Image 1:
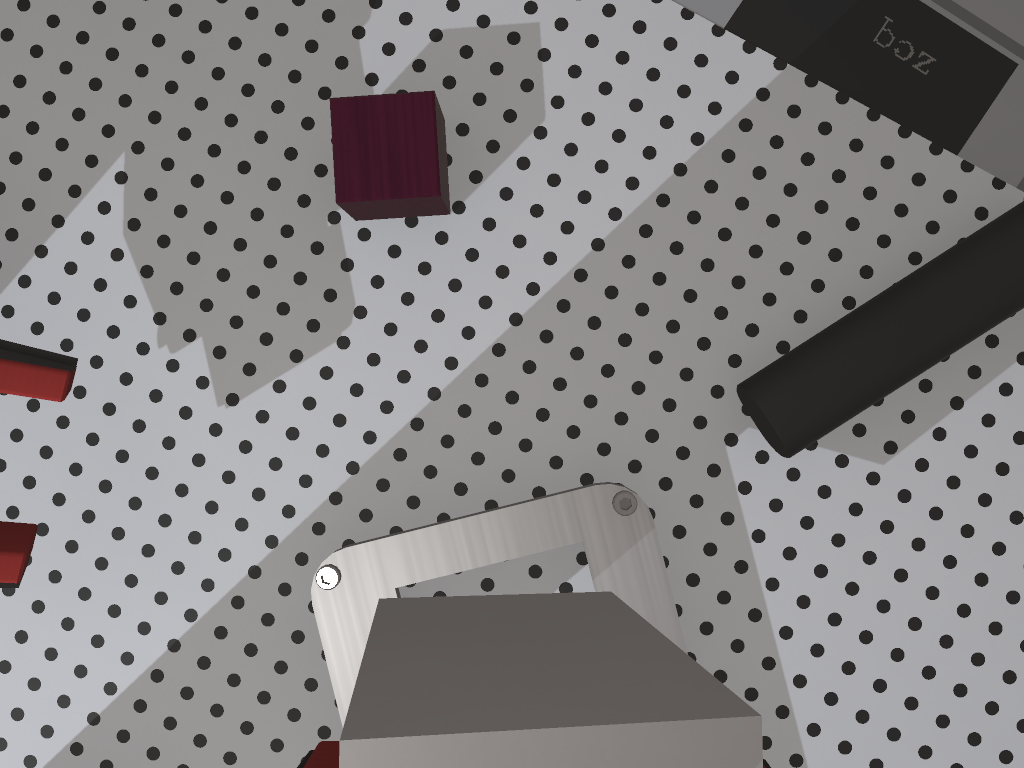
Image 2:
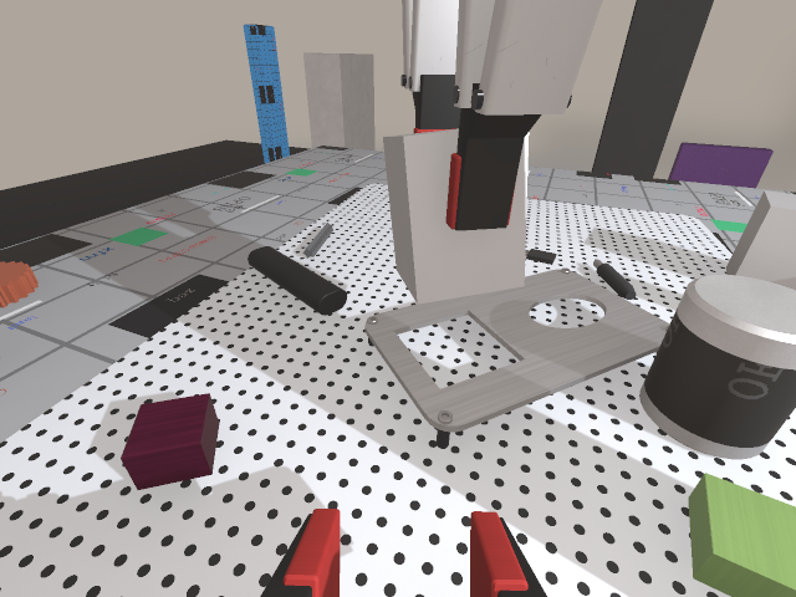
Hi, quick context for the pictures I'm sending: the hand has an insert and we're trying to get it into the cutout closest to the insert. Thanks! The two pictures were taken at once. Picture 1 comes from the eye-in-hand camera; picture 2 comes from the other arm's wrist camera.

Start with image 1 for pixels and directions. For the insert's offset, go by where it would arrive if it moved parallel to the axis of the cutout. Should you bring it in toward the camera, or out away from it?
Out away from it
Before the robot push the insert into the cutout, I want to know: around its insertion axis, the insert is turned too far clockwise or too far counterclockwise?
Too far clockwise
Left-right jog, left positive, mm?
-1.8 mm
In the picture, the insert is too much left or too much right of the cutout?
Too much left
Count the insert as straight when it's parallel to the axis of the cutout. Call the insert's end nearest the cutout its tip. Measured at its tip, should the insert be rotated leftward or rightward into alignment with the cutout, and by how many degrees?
Rightward, 8.9°
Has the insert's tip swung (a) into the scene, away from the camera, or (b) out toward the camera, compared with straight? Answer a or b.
a
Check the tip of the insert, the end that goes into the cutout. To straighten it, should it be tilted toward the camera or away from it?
Toward the camera
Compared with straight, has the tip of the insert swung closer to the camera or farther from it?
farther
